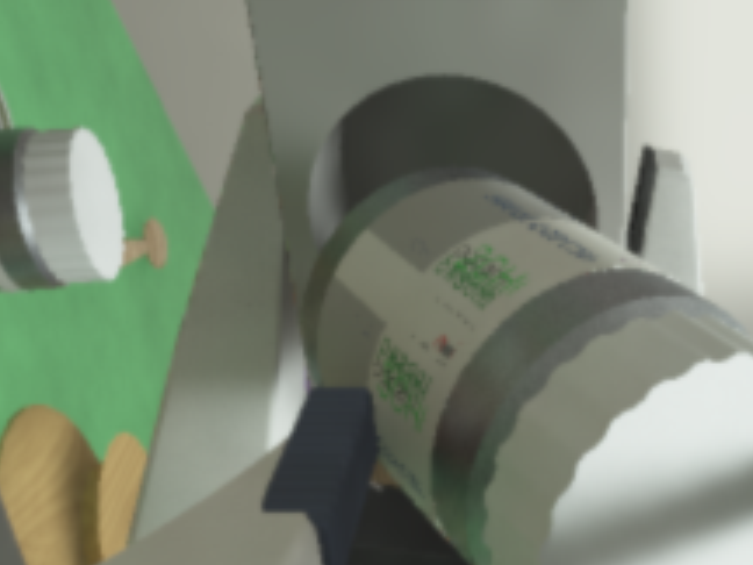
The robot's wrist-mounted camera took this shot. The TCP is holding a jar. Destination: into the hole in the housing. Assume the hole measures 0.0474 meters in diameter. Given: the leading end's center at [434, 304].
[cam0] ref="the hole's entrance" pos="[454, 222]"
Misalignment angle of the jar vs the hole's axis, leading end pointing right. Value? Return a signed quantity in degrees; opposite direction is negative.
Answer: -32
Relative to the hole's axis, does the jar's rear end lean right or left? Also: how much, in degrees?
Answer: right, 32°
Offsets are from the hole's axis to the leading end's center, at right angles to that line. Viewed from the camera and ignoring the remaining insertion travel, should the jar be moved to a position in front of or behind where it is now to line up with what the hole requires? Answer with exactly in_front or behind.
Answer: in_front
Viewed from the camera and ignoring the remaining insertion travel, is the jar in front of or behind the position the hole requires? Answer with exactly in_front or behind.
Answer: behind
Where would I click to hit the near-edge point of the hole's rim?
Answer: [493, 82]
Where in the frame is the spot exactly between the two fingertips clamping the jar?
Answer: [592, 418]
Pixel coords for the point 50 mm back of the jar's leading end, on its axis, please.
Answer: [611, 452]
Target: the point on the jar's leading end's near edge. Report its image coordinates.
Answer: [457, 176]
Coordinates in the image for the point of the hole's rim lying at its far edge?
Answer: [420, 344]
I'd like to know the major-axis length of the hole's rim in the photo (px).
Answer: 294 px
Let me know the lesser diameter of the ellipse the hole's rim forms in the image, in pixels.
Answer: 269 px
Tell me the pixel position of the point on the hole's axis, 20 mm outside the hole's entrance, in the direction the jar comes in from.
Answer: [439, 272]
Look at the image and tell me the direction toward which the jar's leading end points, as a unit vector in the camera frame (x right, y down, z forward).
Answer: [-0.55, -0.47, 0.69]
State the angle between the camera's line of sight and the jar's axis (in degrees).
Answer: 35°
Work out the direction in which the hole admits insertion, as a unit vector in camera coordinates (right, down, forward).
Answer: [0.00, -0.55, 0.83]
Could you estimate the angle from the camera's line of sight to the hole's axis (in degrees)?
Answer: 22°
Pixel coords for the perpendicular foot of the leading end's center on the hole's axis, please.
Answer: [445, 254]
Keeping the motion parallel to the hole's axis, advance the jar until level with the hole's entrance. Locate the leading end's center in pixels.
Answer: [443, 270]
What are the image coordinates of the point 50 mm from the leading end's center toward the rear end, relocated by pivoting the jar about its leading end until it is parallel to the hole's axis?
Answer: [384, 484]
